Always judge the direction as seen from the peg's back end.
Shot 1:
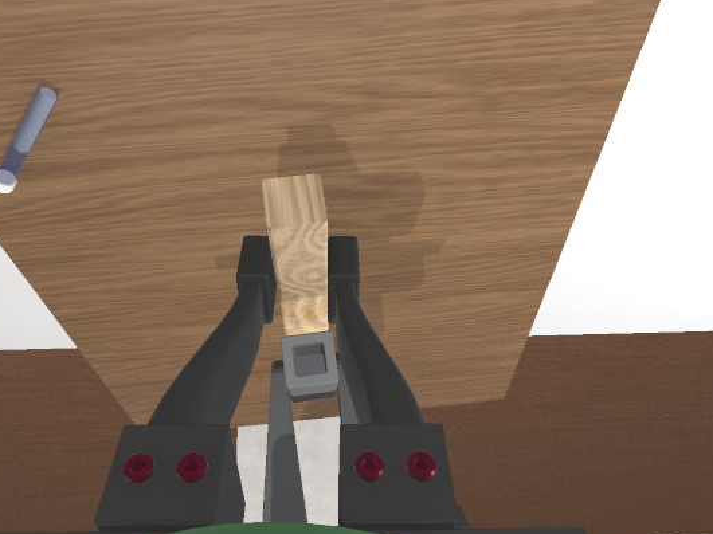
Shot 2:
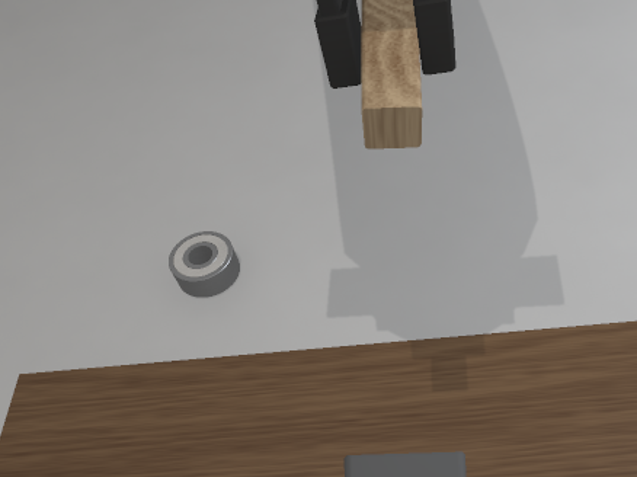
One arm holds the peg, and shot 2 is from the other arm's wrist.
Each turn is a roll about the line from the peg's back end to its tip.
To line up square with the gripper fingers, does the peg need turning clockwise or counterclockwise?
Clockwise
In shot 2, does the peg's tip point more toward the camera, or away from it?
Toward
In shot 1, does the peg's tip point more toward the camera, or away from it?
Away
